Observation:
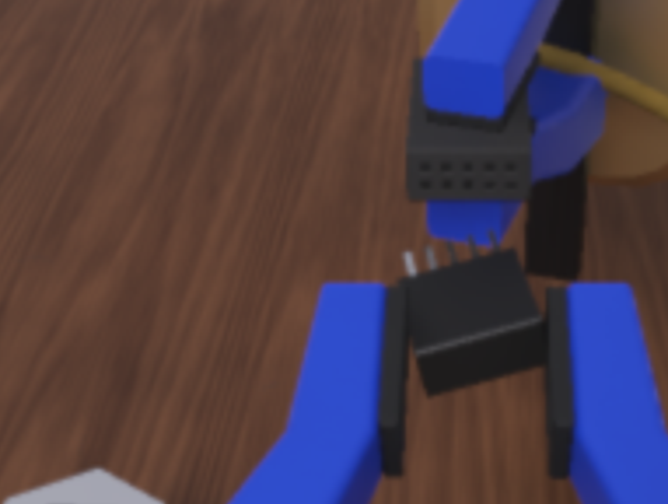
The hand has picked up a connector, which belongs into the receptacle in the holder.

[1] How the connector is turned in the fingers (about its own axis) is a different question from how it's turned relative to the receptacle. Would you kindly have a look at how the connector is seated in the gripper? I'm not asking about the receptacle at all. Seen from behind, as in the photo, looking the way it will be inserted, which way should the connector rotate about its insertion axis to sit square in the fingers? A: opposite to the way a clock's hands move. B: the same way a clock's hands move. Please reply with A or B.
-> B
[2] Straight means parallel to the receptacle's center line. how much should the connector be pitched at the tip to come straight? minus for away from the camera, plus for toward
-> +6.8°
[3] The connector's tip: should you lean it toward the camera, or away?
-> toward
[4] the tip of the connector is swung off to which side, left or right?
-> left
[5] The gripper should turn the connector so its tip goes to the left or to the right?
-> So the tip goes to the right.
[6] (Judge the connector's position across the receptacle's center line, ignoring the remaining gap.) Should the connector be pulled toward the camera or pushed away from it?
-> pulled
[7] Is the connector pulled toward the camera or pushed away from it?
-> pushed
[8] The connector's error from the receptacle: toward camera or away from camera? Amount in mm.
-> Away from camera, 6.9 mm.
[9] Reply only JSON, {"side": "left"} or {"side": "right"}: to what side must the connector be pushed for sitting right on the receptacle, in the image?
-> {"side": "right"}
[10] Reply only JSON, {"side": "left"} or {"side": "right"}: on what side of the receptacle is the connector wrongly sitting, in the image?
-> {"side": "left"}
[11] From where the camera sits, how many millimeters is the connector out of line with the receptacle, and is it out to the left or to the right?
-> 1.8 mm, to the left
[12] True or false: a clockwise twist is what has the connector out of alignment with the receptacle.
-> False
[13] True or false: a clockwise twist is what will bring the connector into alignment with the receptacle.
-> True
